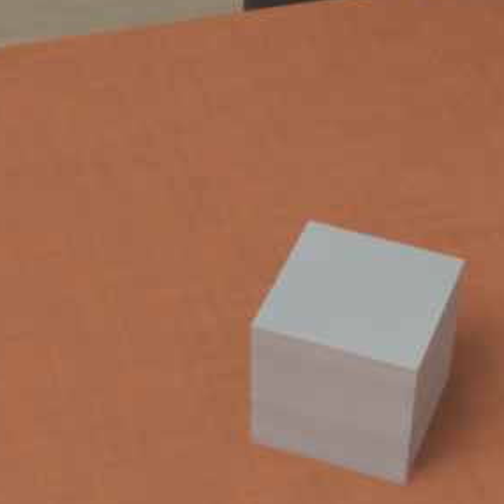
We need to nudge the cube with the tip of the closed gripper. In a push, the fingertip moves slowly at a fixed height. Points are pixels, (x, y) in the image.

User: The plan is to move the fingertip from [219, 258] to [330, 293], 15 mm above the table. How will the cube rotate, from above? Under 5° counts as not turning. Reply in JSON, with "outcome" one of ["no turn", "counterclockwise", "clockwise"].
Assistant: {"outcome": "clockwise"}
